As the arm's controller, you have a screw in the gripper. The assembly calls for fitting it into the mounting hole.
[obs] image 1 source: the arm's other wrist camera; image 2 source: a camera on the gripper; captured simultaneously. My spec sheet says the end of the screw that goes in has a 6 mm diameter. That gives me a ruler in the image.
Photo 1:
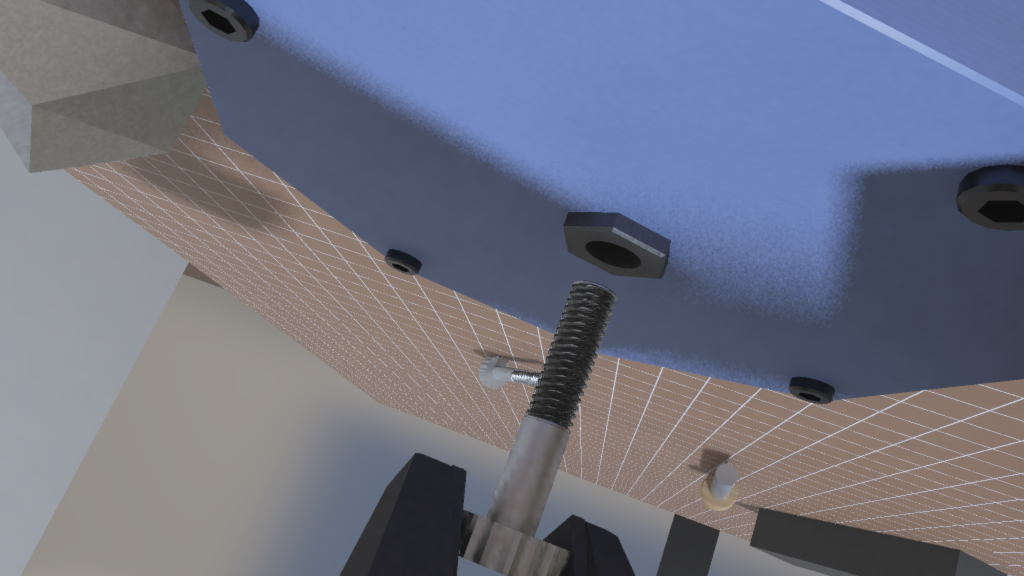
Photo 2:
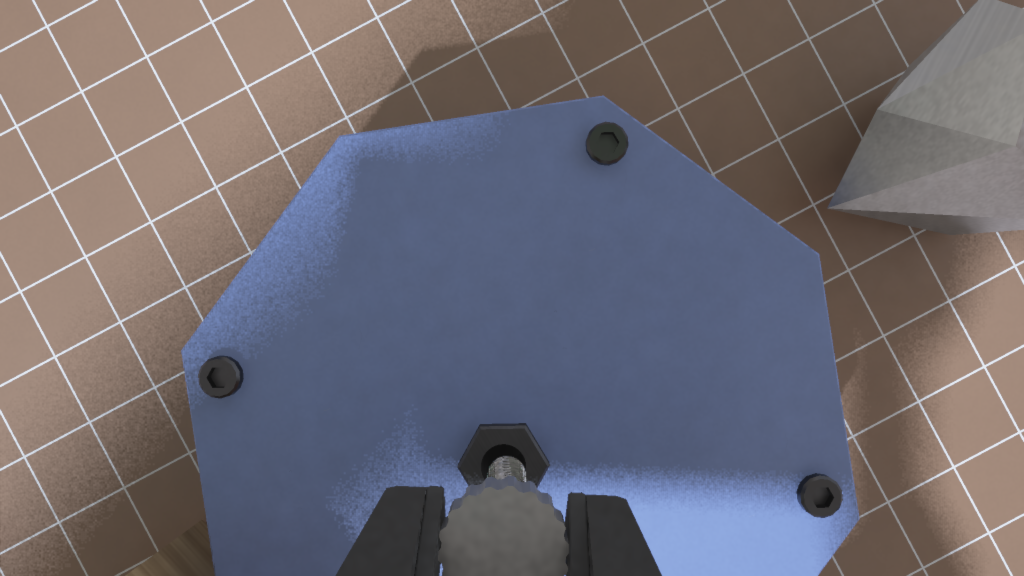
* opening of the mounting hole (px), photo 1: [612, 255]
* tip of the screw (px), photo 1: [595, 290]
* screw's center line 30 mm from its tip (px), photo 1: [509, 529]
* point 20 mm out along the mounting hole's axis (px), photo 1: [559, 404]
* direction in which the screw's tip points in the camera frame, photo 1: [0.35, -0.89, 0.28]
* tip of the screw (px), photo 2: [506, 474]
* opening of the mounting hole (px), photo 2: [503, 466]
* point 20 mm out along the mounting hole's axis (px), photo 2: [501, 501]
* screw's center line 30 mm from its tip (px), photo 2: [504, 539]
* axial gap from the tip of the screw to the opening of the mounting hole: 5.2 mm
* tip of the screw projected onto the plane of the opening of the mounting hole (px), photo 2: [507, 466]
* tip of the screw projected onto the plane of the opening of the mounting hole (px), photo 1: [608, 252]
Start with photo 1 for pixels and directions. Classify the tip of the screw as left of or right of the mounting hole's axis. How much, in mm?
left, 0.6 mm
